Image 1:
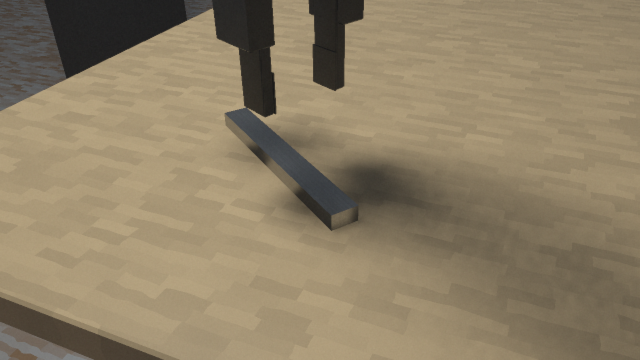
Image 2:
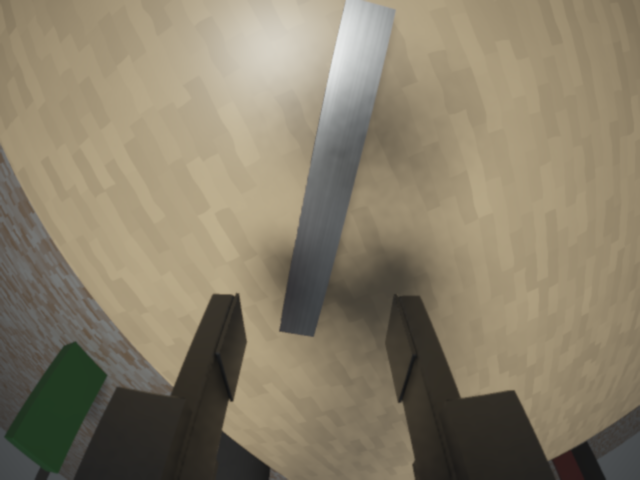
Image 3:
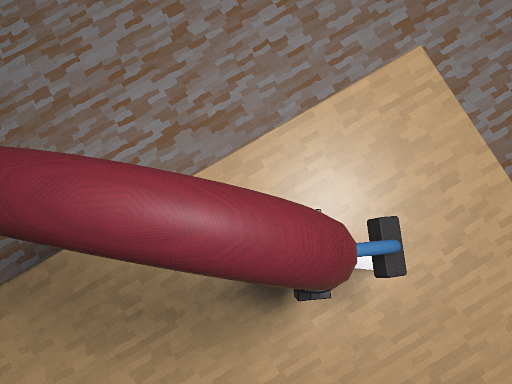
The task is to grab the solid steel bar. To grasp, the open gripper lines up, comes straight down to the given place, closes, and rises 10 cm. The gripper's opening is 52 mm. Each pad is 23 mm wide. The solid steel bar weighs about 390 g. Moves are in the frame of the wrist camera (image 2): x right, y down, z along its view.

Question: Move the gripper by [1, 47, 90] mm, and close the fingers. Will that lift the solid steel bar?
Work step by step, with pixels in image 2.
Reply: Open fingertips: [279, 355] and [359, 355]
Their height above the table: 11 mm
Way in: clear.
Between the pads: nothing. They close 7 mm to the side of it.
Answer: No

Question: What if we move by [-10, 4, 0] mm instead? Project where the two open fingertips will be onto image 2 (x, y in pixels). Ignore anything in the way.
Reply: [216, 326] and [360, 330]

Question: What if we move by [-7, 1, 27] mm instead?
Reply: [241, 305] and [359, 307]
